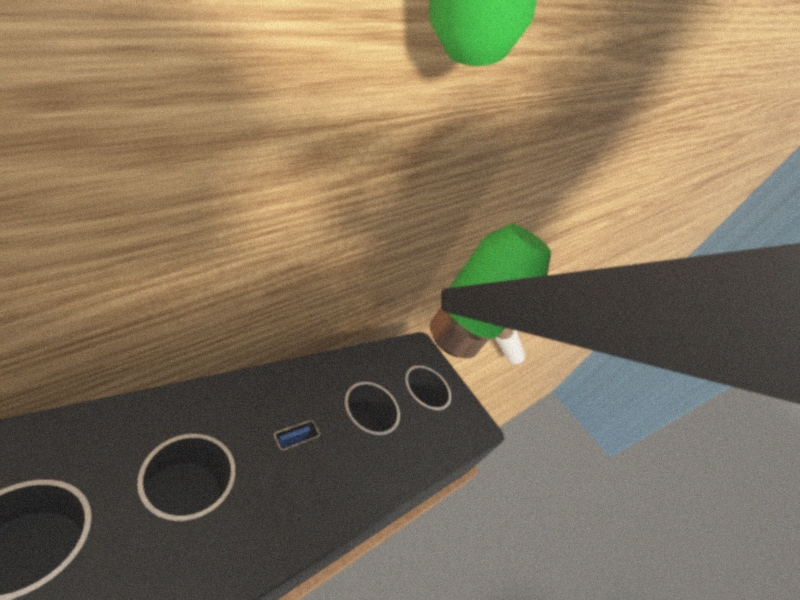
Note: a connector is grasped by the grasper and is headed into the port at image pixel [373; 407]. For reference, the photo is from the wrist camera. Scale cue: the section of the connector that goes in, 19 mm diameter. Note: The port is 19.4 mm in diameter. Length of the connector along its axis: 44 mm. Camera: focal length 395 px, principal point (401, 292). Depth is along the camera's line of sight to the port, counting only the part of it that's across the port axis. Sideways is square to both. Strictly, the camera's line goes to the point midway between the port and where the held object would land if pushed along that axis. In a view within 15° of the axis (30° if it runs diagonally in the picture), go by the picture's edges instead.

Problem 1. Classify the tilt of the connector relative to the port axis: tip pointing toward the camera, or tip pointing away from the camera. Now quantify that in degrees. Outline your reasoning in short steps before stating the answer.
Tip at (449, 342)
30 mm back along its center line: (500, 276)
If it were straight, that would be at (501, 278)
The difference has a component of 1.6 px away from the camera
At about 1.25 px/mm, that's 1.6 / 1.25 = 1.3 mm
Its rear end leans asin(1.3 / 30) = 2° that way, so its tip points toward the camera
Answer: 2 deg toward

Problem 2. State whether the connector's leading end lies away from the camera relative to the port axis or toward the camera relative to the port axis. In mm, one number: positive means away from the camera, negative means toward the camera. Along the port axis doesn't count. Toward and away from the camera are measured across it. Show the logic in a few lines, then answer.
Tip at (449, 342), port at (373, 407)
Gap along the axis ≈ 31.4 mm
Pushed straight in, it lands at (406, 395)
Its miss has a component of 30.3 px away from the camera
Scale that way ≈ 1.98 px/mm
Offset = 30.3 / 1.98 = 15.3 mm
Answer: 15.3
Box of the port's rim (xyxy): [347, 384, 397, 432]
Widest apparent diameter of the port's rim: 55 px
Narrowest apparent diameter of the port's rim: 42 px
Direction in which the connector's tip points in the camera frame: [-0.46, 0.74, 0.49]
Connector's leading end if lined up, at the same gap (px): (415, 350)
